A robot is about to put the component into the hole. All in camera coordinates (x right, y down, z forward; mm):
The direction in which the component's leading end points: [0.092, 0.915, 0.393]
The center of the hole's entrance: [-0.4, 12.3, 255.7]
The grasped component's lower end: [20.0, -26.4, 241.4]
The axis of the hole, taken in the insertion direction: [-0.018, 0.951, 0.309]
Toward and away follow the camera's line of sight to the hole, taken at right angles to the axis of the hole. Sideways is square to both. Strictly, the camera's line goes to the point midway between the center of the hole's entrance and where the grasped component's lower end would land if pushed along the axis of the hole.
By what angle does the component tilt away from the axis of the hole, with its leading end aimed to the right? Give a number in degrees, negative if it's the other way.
+6

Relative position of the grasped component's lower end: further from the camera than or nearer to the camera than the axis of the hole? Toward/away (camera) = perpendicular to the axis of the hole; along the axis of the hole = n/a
nearer

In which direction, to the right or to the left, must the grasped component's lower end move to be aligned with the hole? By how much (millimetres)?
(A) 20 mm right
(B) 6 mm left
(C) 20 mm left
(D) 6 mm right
C

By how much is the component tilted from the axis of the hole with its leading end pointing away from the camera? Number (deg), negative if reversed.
+6
